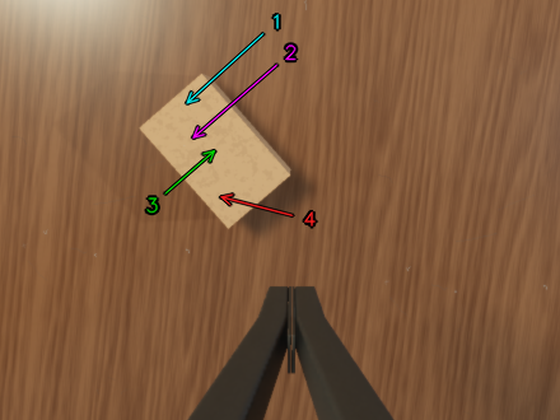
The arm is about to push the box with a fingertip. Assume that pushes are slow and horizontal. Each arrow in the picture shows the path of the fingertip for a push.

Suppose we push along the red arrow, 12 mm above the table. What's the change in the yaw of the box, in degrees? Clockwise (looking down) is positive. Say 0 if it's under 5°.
26
